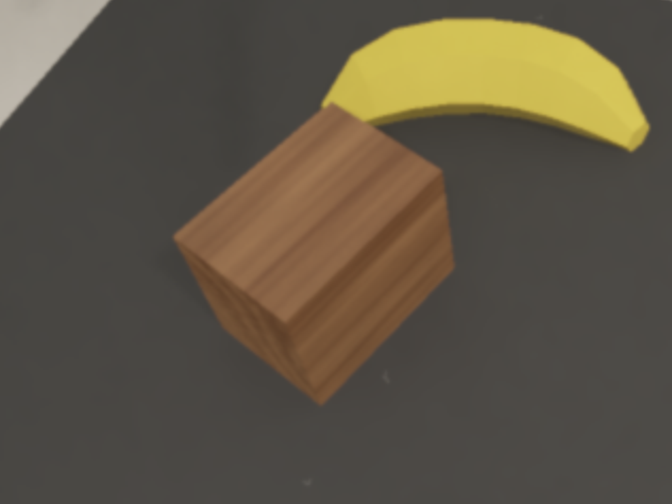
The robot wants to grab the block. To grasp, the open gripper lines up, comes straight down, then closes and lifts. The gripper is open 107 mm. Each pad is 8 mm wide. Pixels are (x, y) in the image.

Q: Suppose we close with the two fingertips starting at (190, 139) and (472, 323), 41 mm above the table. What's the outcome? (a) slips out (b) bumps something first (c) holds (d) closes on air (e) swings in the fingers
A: c
